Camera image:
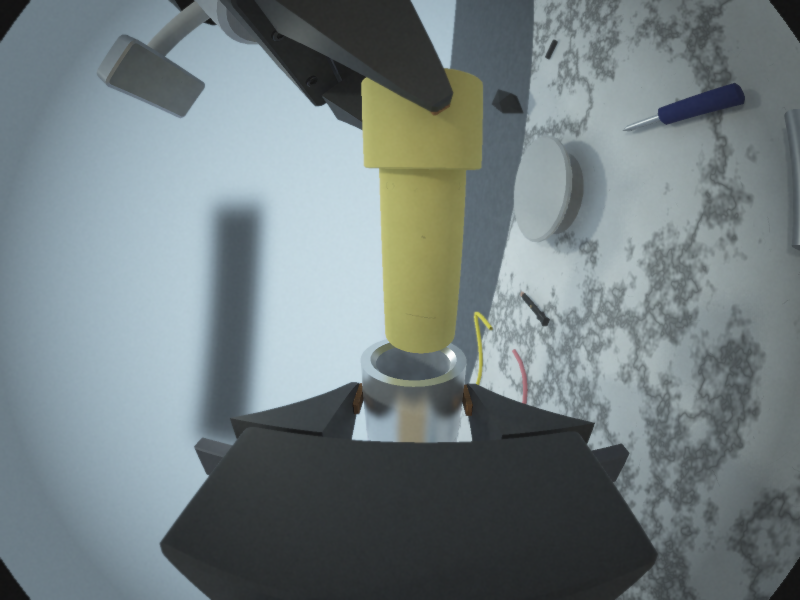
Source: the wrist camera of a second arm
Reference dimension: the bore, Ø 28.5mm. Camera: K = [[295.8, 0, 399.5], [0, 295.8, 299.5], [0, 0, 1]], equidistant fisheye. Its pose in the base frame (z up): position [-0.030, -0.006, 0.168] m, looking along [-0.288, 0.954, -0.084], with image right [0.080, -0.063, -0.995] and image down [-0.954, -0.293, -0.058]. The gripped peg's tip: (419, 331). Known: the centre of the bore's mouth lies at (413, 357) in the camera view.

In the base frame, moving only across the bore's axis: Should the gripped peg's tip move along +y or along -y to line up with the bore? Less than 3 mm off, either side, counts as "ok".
-y

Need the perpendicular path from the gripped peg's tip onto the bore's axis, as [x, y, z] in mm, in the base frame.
[-0.3, -7.6, 3.3]

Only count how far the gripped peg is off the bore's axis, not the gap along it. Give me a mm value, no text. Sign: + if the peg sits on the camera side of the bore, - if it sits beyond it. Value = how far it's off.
-7.9

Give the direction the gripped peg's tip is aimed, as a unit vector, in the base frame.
[-0.98, 0.19, -0.10]

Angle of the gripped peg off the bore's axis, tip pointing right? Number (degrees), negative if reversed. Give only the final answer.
0

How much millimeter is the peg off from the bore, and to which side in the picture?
2.3 mm to the right

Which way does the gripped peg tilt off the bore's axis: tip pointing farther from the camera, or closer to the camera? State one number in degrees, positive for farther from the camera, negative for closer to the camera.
11

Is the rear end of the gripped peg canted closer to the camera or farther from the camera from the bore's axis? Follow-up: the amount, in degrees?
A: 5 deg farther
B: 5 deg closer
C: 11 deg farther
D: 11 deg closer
D

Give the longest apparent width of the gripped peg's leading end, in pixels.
69 px

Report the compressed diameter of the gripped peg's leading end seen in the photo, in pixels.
39 px

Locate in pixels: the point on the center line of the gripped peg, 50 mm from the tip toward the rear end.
(422, 202)

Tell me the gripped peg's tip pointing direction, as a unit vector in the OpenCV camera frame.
[0.01, 0.88, 0.47]

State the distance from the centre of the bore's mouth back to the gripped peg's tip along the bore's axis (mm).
7.2 mm

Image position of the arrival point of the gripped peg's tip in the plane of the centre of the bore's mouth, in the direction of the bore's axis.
(419, 348)
